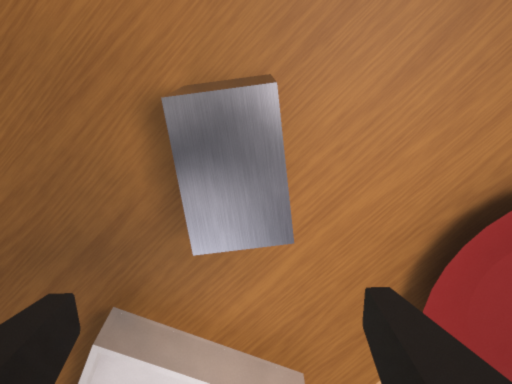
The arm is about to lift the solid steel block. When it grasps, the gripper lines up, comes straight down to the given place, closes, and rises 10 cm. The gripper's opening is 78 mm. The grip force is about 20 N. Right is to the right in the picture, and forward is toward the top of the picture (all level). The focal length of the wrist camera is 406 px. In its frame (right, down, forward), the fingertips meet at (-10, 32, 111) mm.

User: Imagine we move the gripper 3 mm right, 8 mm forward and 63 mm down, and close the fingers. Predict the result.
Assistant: The fingers miss it, and close on air.

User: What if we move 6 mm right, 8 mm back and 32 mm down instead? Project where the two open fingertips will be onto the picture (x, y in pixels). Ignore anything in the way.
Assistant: (133, 274) and (354, 270)

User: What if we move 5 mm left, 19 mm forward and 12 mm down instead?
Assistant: (67, 228) and (342, 223)

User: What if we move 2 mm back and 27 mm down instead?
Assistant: (111, 266) and (342, 262)

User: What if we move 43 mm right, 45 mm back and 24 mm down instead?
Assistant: (239, 374) and (452, 370)

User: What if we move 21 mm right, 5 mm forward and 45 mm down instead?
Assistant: (180, 227) and (389, 223)
